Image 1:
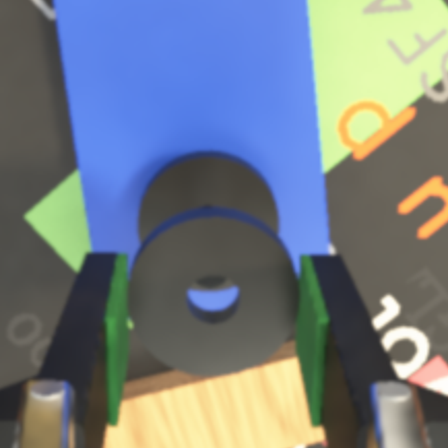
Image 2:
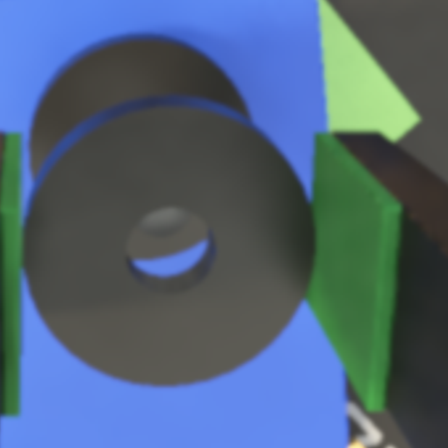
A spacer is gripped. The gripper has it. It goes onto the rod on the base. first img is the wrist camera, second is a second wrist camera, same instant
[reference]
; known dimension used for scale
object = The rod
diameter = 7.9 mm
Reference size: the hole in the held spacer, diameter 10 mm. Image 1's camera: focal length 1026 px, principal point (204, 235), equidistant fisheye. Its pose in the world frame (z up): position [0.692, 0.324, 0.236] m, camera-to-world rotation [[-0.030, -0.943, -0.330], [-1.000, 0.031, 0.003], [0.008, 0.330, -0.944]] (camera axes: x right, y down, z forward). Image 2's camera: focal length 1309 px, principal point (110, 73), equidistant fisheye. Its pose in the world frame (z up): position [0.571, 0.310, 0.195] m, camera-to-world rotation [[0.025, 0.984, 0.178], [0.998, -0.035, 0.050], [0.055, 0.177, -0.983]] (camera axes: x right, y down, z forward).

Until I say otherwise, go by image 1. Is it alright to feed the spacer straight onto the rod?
Yes. It's lined up and straight, so guide it straight on.
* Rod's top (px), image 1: (210, 270)
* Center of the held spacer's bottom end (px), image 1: (212, 286)
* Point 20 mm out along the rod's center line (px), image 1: (211, 309)
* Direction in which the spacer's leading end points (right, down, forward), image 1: [-0.01, -0.33, 0.94]
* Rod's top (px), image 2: (160, 206)
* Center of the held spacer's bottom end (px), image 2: (165, 234)
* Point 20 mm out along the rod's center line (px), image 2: (178, 256)
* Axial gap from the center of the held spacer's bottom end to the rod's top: 10.0 mm
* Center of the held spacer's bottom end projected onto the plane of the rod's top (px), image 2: (157, 210)
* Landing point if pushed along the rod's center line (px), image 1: (212, 268)
